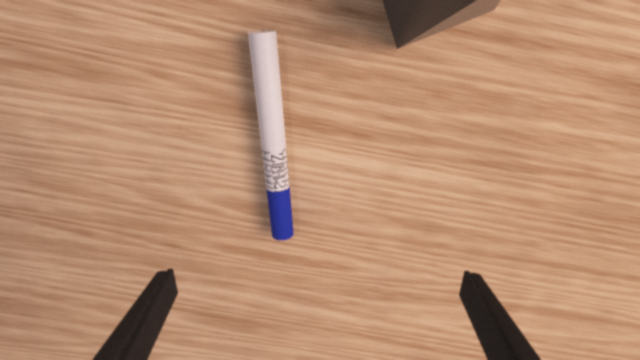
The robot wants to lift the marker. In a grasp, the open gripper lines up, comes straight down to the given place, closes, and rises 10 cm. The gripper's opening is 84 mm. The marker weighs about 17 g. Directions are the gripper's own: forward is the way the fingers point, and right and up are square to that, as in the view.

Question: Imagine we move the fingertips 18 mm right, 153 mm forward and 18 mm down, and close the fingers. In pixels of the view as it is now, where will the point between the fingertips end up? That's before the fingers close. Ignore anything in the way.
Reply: (346, 144)

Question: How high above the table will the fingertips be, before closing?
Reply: 2 mm

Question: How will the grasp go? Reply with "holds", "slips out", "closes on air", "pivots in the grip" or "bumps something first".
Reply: bumps something first
